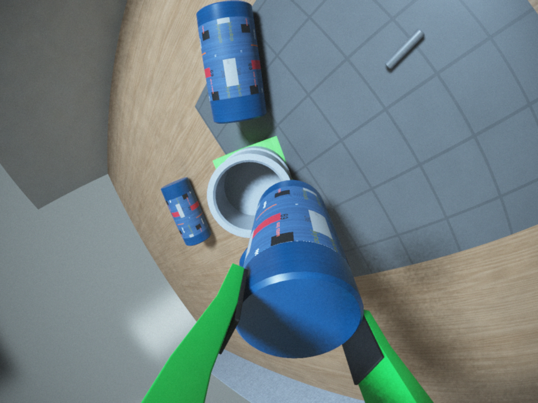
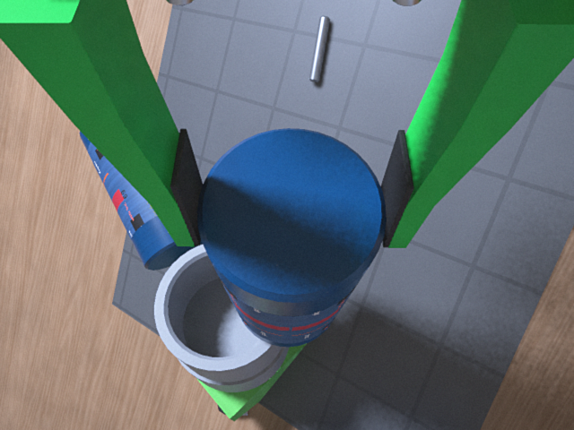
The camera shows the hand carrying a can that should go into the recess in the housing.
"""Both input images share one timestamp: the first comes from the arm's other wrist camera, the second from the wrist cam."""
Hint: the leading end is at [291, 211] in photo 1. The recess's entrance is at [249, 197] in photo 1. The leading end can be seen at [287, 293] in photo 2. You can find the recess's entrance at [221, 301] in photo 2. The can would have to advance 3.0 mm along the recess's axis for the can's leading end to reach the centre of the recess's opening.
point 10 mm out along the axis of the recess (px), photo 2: [219, 295]
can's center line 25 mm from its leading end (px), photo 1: [292, 224]
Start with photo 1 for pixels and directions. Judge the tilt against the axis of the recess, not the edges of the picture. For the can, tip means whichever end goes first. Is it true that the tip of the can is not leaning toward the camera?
No
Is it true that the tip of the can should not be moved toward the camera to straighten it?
Yes
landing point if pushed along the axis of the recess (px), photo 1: [290, 210]
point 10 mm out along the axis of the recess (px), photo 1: [248, 200]
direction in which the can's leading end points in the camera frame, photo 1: [0.04, -0.37, 0.93]
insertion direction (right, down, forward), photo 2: [0.00, 0.47, 0.88]
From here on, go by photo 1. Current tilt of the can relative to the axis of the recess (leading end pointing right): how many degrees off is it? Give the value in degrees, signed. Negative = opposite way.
1.4
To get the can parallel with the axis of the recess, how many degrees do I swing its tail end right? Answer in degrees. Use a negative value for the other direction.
1.4
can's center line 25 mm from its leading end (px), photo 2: [287, 283]
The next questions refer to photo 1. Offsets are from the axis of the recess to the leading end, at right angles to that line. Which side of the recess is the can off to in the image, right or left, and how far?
Right, 38 mm
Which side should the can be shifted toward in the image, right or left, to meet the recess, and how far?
Left, 38 mm
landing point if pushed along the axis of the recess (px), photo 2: [287, 295]
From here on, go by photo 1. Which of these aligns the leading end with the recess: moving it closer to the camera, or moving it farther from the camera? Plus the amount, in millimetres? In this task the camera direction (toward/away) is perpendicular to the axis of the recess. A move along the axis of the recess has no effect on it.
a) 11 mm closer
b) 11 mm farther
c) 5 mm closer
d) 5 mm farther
a
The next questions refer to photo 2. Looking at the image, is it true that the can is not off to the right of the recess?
No
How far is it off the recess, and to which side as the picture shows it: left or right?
39 mm to the right
